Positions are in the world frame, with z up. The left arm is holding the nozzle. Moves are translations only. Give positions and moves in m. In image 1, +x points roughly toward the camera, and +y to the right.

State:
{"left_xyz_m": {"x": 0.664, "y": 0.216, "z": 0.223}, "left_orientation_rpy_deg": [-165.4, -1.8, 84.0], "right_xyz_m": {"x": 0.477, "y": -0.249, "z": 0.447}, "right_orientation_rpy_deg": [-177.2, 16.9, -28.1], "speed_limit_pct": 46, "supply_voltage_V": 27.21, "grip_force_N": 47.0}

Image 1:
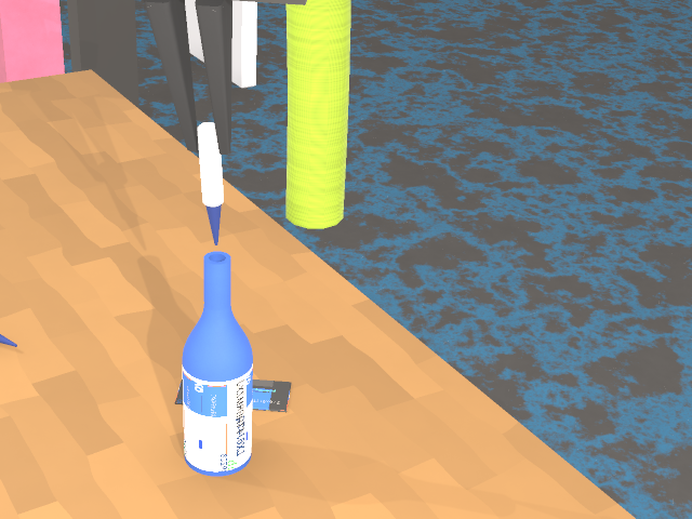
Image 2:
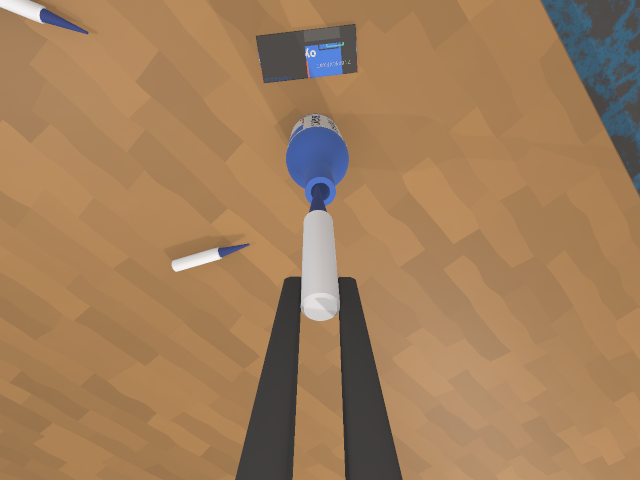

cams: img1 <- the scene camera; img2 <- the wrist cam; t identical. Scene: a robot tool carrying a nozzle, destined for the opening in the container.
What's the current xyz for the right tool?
{"x": 0.477, "y": -0.249, "z": 0.447}
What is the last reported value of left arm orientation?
[-165.4, -1.8, 84.0]
